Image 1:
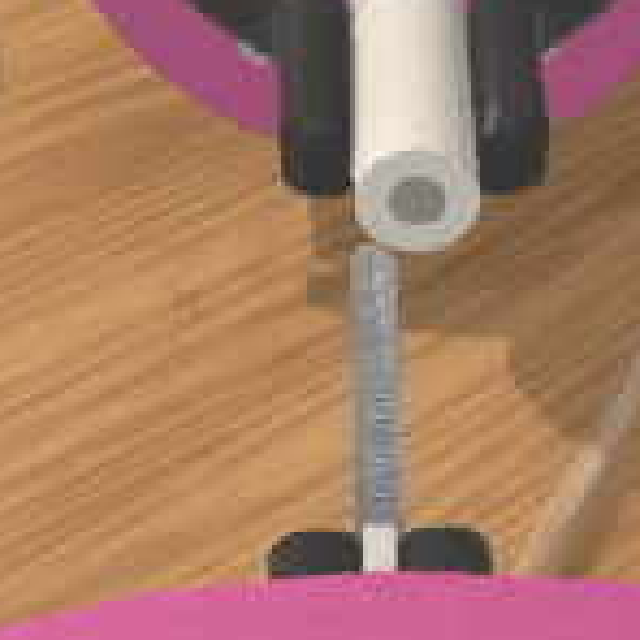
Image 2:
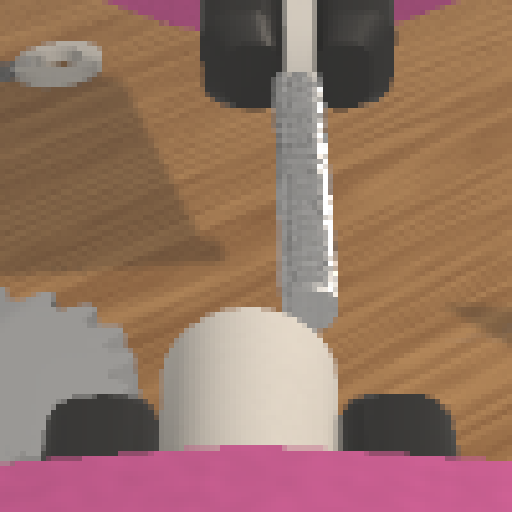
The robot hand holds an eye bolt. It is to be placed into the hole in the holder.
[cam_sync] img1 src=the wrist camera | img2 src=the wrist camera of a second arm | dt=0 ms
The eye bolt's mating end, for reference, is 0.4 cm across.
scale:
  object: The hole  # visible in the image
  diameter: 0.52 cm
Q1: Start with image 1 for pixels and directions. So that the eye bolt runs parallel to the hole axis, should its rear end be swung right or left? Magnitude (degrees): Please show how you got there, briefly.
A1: Tip at (372, 262)
30 mm back along its center line: (380, 540)
If it were straight, that would be at (380, 540)
The difference has a component of 0.0 px left
At about 13.6 px/mm, that's 0.0 / 13.6 = 0.0 mm
Its rear end leans asin(0.0 / 30) = 0° that way
So: 0 deg

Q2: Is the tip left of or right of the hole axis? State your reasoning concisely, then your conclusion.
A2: Tip at (372, 262), hole at (417, 202)
Gap along the axis ≈ 7.8 mm
Pushed straight in, it lands at (370, 201)
Its miss has a component of 46.4 px left
Scale that way ≈ 11.41 px/mm
Offset = 46.4 / 11.41 = 4.1 mm
So: Left
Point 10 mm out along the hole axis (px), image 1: (421, 281)
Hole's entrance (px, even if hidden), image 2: (249, 381)
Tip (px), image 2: (310, 310)
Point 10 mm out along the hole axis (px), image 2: (248, 294)
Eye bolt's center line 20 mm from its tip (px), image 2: (302, 162)
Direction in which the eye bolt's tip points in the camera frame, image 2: [0.01, 0.64, -0.77]
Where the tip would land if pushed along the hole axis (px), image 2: (313, 378)
